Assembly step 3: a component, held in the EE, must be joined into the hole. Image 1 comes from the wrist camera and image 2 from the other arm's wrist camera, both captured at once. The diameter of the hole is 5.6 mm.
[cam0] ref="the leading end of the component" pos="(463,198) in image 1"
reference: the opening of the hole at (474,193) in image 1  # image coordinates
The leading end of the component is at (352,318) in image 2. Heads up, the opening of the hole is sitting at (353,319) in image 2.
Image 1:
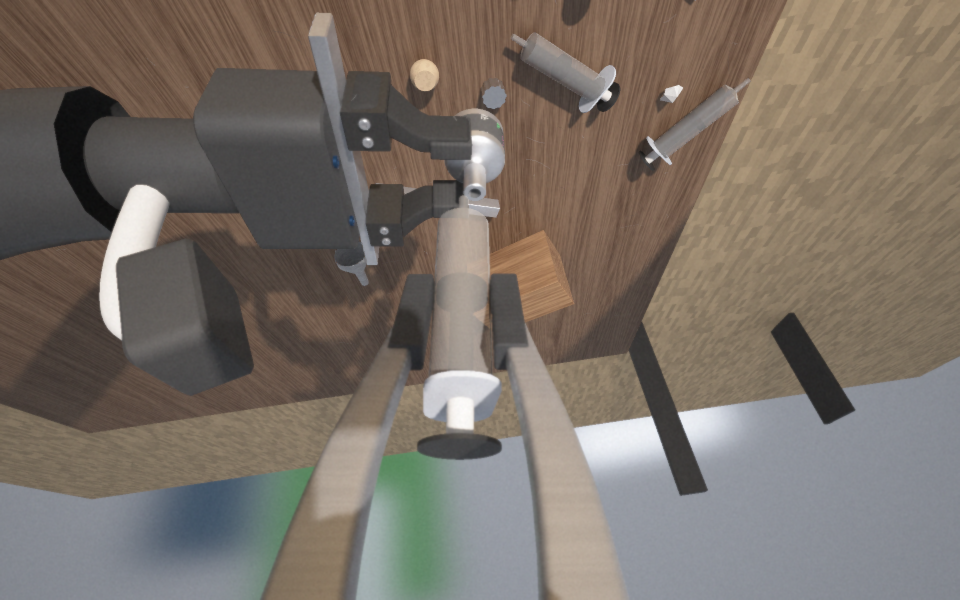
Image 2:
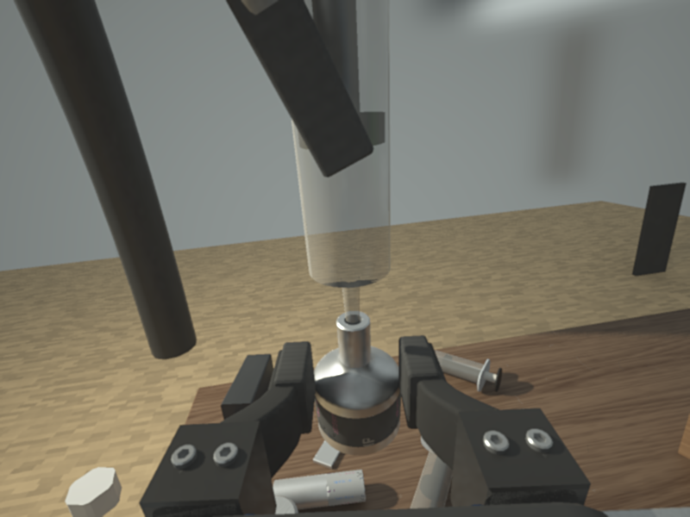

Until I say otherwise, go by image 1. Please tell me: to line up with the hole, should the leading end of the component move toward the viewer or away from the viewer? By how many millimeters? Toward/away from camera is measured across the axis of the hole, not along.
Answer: 0 mm
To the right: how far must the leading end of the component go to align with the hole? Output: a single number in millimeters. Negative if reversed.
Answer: +5
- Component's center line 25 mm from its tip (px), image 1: (462,241)
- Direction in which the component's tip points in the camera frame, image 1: [-0.01, -0.84, 0.55]
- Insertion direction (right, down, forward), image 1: [-0.01, -0.84, 0.55]
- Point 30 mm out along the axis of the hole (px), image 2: (347,226)
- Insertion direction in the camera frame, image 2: [0.06, 0.90, 0.43]
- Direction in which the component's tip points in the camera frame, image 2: [0.06, 0.90, 0.43]
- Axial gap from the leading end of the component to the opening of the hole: 4 mm
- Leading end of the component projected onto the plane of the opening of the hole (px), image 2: (353,329)
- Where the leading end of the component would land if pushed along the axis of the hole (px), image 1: (463,192)
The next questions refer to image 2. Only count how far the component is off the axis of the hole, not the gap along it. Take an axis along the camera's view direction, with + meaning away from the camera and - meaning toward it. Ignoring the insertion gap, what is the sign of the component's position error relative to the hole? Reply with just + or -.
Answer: -
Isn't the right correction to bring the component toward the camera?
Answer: No
